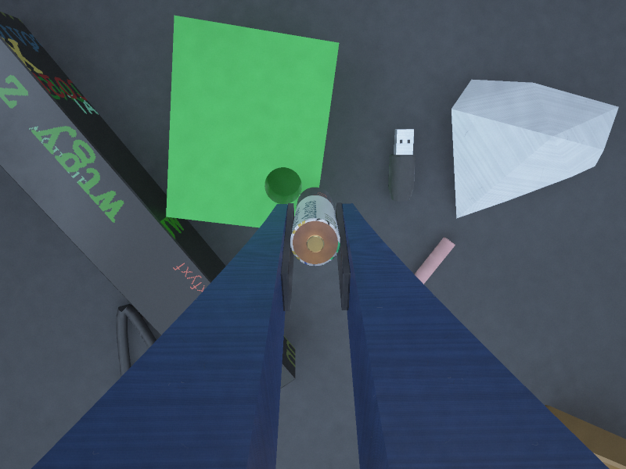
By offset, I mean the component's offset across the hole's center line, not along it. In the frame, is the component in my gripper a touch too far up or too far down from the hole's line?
down
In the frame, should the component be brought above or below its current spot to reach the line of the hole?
Above
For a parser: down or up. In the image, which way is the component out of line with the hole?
down
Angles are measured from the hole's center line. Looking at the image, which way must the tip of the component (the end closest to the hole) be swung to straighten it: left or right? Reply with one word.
left
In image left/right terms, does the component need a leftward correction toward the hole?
Yes
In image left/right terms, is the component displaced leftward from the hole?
No
